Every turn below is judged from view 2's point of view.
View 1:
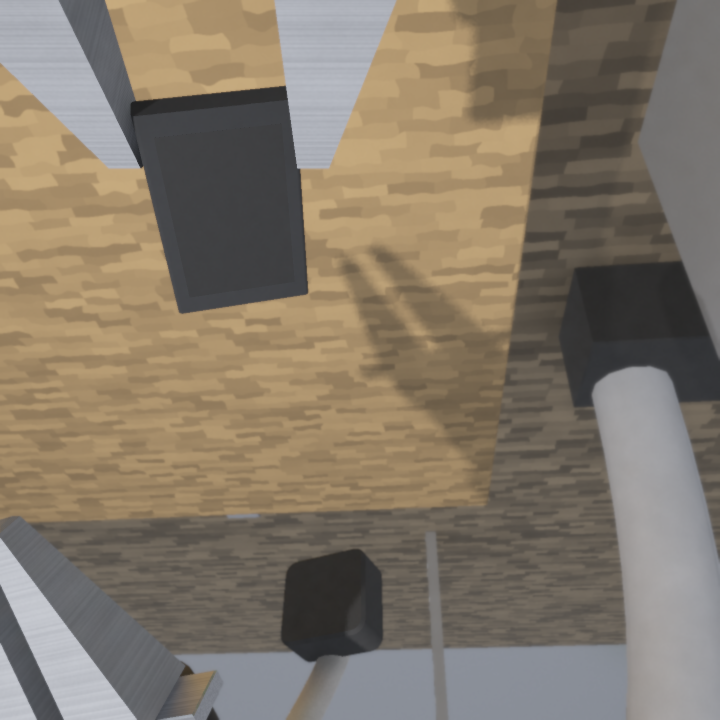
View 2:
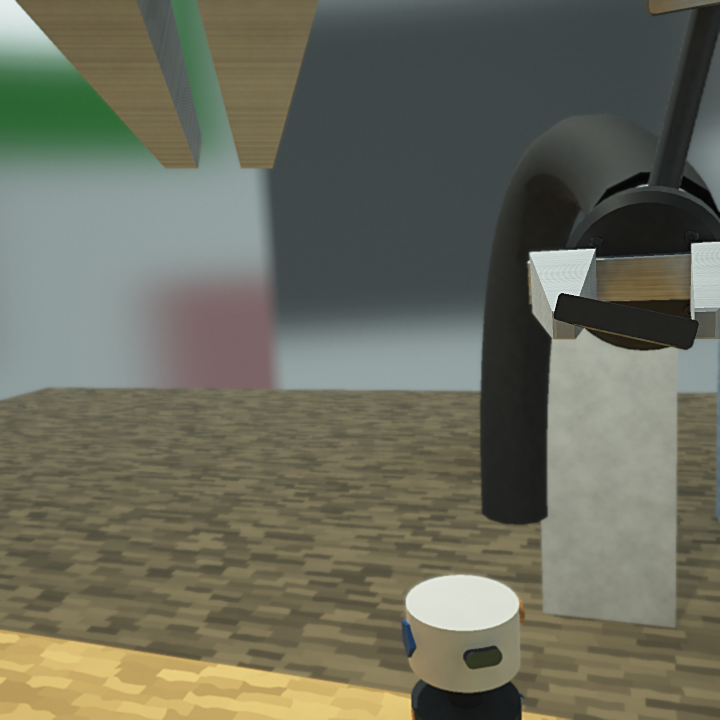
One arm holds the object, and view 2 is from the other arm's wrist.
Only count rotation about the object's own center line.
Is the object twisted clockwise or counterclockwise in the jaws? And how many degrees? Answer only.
13.6 deg clockwise
